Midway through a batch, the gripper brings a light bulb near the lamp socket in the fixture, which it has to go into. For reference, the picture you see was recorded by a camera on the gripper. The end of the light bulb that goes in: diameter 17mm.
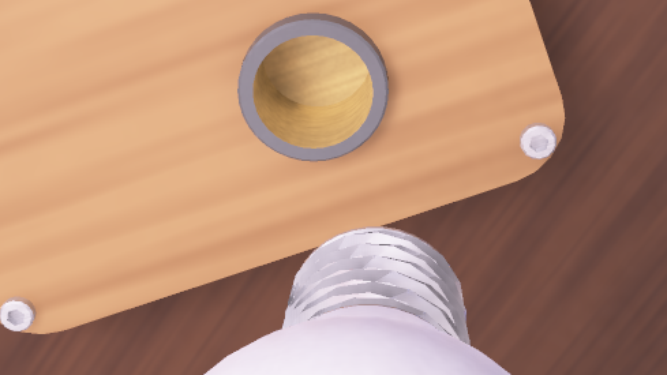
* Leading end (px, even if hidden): (376, 305)
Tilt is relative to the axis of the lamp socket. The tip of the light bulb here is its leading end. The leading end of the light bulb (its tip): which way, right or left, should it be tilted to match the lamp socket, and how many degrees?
Left, 3°
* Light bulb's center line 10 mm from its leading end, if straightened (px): (378, 367)
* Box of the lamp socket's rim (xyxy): [252, 35, 372, 148]
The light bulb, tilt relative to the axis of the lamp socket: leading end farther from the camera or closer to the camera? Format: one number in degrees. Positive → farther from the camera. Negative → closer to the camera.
4
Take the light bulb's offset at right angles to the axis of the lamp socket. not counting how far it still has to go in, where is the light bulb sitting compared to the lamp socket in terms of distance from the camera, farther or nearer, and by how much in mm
nearer, 0.9 mm
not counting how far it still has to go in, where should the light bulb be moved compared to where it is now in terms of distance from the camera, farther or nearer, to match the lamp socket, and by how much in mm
farther, 0.9 mm
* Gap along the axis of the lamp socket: 58.6 mm
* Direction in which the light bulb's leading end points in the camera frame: [0.05, -0.18, 0.98]
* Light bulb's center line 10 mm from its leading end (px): (372, 359)
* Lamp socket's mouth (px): (312, 92)
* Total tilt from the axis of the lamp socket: 5°
